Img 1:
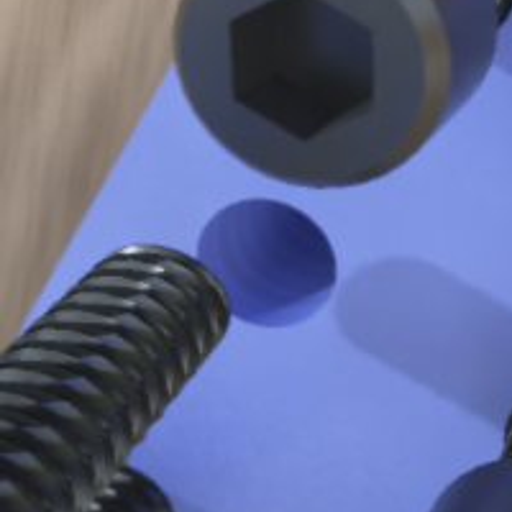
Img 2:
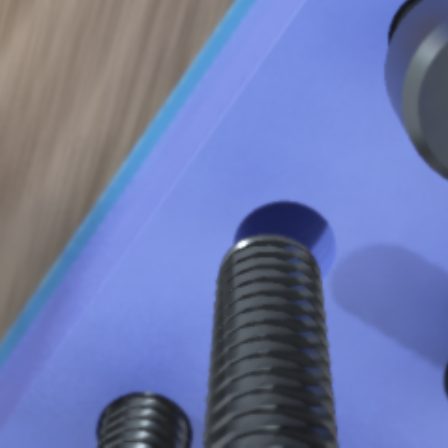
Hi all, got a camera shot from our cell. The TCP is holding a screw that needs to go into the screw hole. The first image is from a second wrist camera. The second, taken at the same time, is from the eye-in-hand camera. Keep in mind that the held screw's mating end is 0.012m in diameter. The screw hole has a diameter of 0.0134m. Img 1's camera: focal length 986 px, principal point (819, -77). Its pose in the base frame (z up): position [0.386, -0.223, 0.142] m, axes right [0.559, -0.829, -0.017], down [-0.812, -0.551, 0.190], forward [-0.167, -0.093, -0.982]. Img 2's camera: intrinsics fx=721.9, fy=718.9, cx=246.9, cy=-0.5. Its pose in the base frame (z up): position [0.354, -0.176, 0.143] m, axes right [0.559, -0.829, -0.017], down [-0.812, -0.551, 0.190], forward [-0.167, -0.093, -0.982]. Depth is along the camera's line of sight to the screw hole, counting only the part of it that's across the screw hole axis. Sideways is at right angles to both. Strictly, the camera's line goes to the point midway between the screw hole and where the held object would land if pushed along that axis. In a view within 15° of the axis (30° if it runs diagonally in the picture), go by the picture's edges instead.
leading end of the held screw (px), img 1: (164, 298)
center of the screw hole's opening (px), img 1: (266, 263)
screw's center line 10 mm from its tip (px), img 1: (76, 393)
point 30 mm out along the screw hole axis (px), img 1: (4, 509)
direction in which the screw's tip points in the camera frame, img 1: [0.02, -0.34, 0.94]
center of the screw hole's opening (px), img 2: (284, 248)
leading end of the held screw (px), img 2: (269, 273)
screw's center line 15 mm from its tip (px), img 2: (270, 384)
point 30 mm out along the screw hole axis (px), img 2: (296, 427)
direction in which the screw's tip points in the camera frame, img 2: [0.02, -0.34, 0.94]
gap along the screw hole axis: 10.8 mm
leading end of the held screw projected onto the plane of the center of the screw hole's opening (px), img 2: (268, 226)
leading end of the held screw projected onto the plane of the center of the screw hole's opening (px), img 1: (240, 234)

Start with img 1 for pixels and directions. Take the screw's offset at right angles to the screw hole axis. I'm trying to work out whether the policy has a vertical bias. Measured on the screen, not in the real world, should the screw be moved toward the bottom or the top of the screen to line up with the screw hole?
Bottom

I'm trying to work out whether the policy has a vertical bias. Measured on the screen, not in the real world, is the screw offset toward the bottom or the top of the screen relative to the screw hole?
Top

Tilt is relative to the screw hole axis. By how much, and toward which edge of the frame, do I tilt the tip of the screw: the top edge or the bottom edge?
6° toward the bottom edge

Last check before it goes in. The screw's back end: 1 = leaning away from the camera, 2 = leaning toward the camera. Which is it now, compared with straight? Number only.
1

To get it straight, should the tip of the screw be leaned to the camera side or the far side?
Lean it 6° to the far side.
